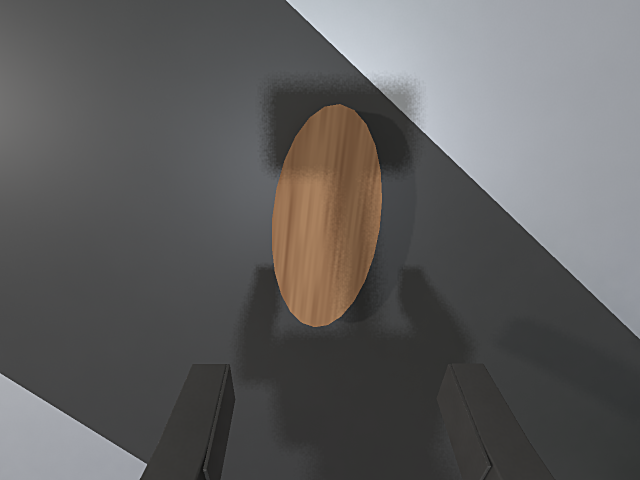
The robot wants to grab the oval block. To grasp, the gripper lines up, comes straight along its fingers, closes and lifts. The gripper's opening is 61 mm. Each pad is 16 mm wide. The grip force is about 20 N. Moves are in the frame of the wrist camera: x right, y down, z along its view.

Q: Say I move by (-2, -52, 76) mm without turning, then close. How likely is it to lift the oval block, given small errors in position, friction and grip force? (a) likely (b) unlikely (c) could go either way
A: a

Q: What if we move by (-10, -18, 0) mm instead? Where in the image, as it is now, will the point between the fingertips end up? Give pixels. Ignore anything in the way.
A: (305, 319)

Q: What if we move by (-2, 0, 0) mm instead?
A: (332, 381)

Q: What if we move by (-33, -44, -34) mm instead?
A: (181, 226)

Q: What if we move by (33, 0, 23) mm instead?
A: (429, 356)

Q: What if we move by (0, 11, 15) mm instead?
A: (336, 398)

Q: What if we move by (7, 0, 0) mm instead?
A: (362, 381)

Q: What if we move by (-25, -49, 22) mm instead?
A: (264, 218)
